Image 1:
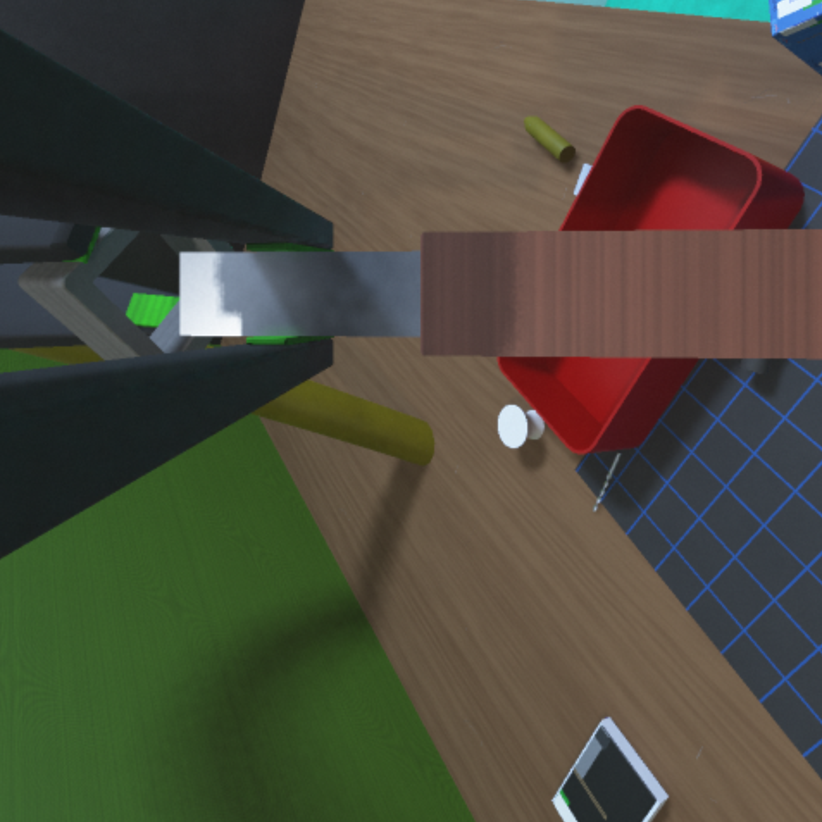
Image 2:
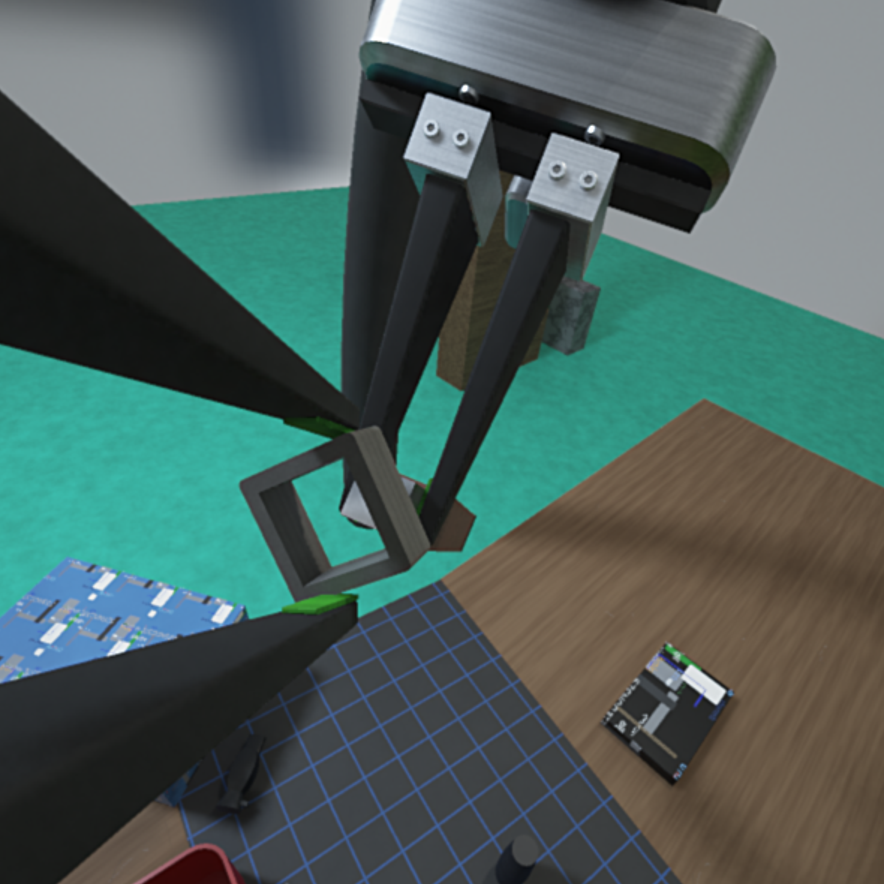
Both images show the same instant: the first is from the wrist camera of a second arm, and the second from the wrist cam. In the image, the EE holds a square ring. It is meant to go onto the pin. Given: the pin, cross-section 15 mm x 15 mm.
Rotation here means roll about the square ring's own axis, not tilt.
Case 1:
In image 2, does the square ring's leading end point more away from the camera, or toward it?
away

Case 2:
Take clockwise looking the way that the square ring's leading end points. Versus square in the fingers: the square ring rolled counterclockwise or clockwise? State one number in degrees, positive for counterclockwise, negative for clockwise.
19.1
